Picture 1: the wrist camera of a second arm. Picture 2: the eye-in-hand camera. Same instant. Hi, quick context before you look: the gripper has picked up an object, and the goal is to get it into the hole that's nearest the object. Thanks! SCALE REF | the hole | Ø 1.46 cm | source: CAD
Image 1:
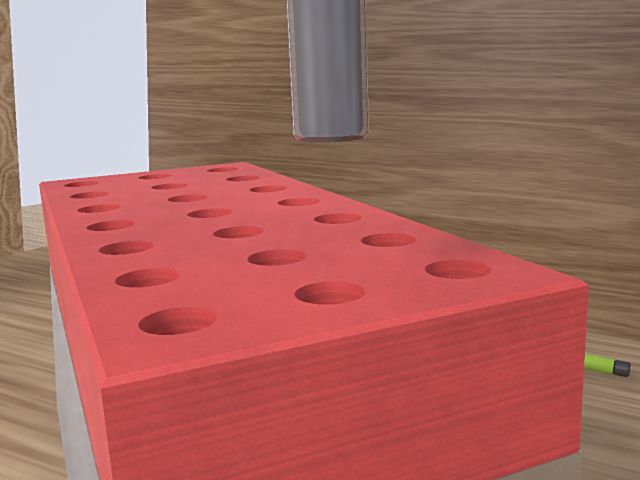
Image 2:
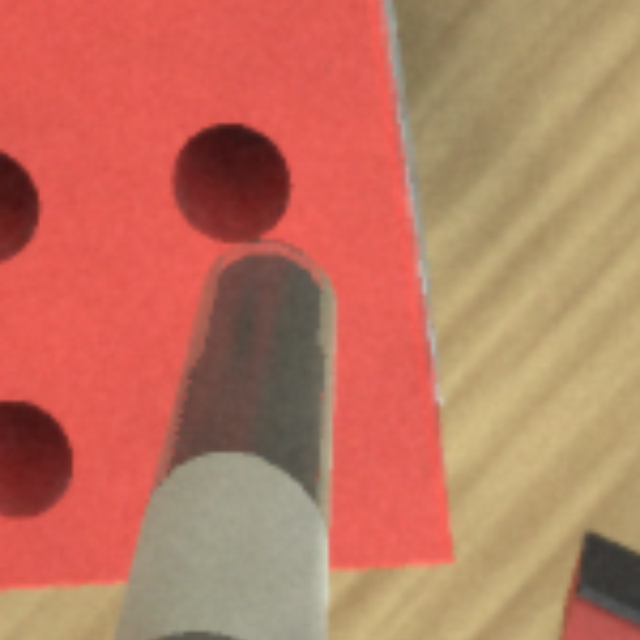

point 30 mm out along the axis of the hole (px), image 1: [323, 145]
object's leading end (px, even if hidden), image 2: [268, 304]

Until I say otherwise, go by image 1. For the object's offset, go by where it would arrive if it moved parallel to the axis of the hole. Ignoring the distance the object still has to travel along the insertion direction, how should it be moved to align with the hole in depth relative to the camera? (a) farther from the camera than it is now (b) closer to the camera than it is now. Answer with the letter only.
a
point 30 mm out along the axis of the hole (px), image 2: [205, 289]
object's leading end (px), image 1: [331, 138]
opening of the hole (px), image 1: [329, 292]
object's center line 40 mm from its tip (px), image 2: [234, 541]
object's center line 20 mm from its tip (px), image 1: [327, 24]
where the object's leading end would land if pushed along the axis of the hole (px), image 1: [337, 302]
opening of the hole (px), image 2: [231, 183]
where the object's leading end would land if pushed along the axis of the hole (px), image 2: [284, 188]
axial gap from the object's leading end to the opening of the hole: 31.9 mm

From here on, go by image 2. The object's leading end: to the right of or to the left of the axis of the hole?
right

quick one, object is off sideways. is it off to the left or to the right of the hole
to the right
